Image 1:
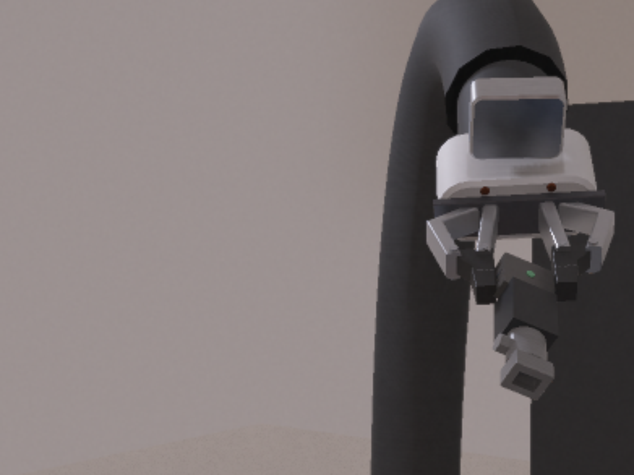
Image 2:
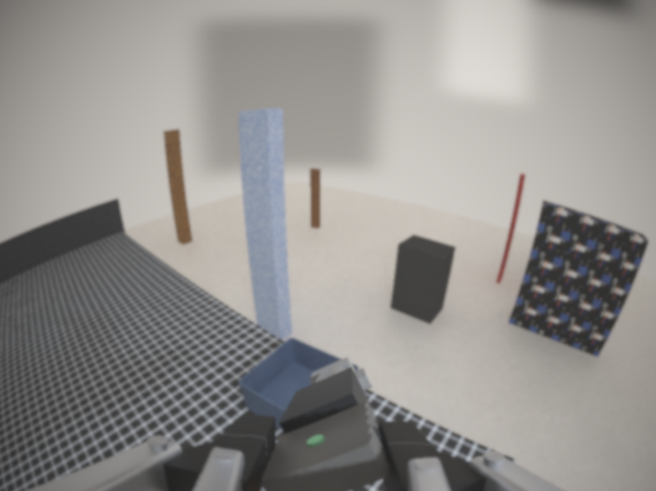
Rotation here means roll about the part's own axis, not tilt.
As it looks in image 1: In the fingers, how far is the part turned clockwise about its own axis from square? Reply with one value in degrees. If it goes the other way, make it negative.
28
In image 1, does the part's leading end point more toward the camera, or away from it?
toward
